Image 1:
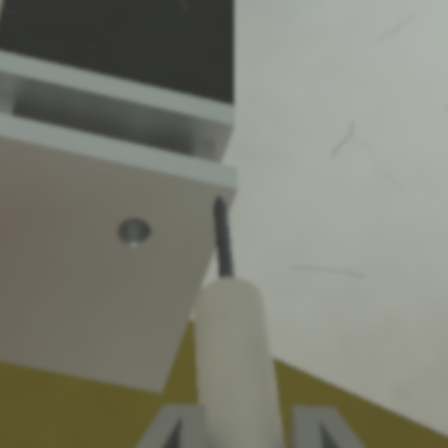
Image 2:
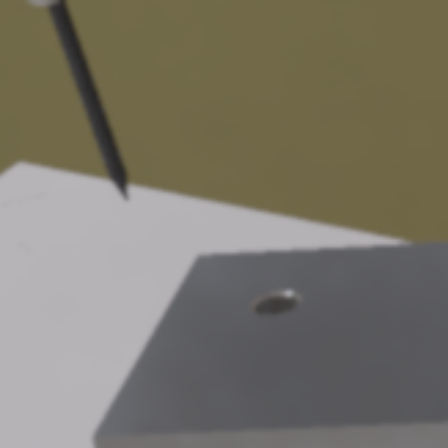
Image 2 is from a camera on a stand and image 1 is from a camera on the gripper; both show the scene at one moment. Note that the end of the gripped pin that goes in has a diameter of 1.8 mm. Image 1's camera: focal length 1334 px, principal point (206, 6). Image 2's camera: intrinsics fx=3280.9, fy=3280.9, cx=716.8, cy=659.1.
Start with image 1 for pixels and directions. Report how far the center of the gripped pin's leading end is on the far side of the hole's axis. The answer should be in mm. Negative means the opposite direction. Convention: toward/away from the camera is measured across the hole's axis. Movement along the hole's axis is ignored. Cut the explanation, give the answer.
-12.8
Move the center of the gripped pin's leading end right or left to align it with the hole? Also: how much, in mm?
Left, 11.0 mm
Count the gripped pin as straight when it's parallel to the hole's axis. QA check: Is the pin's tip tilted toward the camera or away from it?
The tip is tilted 6° away from the camera.
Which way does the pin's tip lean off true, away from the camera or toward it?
Away
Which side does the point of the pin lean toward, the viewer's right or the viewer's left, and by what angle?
The viewer's left, 2°
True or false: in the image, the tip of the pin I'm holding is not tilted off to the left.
False
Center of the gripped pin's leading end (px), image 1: (219, 195)
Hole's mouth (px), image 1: (134, 232)
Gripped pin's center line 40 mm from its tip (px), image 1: (239, 410)
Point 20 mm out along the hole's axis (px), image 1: (128, 337)
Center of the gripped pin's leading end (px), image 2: (127, 200)
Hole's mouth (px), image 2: (275, 303)
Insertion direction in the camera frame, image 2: [0.12, 0.83, 0.54]
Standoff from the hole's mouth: 8.0 mm
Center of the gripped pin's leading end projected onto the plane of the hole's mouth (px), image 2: (145, 275)
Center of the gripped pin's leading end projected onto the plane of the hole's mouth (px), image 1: (218, 157)
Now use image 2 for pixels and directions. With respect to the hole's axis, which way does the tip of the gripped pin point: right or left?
Right
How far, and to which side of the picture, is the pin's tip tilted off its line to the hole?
6° to the right
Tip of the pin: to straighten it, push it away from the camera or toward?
Away
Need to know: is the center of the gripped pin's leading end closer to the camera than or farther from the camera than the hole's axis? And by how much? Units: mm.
Farther, 12.3 mm
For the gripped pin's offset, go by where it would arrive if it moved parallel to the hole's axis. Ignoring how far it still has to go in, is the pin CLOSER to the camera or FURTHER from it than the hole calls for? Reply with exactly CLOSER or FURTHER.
FURTHER
